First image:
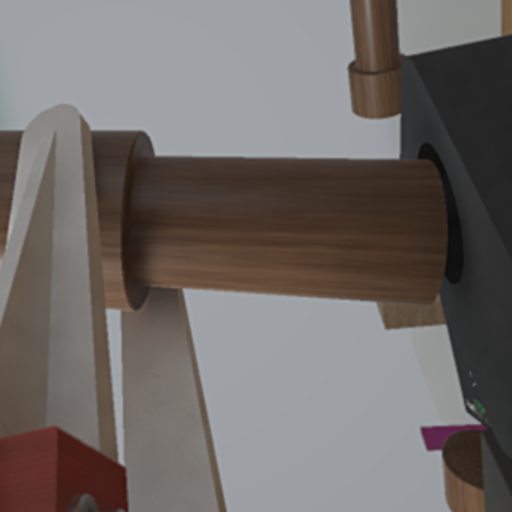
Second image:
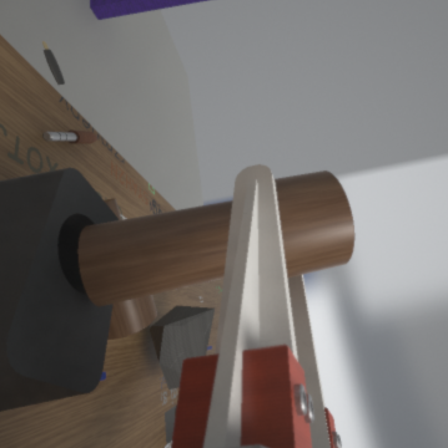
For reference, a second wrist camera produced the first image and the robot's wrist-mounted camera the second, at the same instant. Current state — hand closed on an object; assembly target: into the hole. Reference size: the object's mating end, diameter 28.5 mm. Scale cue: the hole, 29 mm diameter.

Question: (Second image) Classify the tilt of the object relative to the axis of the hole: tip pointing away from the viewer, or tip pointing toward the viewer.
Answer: Toward
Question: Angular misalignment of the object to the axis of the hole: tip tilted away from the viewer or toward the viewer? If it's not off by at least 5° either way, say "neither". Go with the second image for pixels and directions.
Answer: Toward
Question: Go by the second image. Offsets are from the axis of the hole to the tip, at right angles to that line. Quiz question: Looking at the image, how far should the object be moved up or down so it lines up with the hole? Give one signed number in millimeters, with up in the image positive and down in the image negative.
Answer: +5.1 mm
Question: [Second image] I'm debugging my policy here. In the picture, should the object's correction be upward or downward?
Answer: Upward
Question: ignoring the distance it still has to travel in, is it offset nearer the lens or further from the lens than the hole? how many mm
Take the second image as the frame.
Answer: nearer the lens, 2.1 mm
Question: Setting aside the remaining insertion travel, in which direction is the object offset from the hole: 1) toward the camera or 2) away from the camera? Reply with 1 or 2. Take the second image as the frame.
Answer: 1
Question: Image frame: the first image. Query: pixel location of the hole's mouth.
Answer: (438, 212)
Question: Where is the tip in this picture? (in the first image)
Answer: (424, 231)
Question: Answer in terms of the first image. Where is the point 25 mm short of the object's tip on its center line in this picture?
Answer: (292, 226)
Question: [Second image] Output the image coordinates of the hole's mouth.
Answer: (85, 253)
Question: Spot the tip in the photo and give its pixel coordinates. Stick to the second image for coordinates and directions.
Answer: (95, 265)
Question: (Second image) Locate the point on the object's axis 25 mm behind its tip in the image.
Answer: (168, 250)
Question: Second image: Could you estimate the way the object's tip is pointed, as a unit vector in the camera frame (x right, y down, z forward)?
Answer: [-0.96, 0.18, -0.22]
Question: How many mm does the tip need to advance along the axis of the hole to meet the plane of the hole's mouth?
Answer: 4.0 mm
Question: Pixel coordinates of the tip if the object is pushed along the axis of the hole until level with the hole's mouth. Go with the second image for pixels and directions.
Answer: (84, 267)
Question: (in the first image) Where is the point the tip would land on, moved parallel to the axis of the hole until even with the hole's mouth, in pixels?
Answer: (447, 228)
